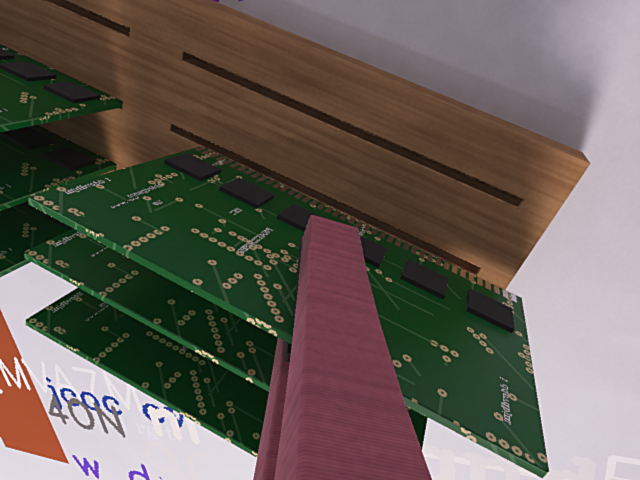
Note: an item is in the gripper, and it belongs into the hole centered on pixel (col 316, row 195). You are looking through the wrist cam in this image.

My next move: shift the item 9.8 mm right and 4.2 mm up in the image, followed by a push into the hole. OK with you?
No. That move goes the wrong way. Tilt the item's rear end 3° down in the image, pivoting on its leading end. Shift the item 9.8 mm left and 4.2 mm up in the image. Then push it straight in.
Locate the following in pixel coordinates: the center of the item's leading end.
[350, 219]
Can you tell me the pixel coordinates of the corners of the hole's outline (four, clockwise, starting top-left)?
[176, 126], [473, 264], [469, 271], [175, 133]
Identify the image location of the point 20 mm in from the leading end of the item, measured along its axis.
[324, 249]
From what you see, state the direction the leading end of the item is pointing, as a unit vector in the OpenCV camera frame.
[0.32, -0.34, 0.88]
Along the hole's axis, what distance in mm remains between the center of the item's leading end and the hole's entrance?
2.6 mm
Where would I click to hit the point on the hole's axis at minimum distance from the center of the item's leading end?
[312, 198]
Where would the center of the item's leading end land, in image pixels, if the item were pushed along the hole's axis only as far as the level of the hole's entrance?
[353, 216]
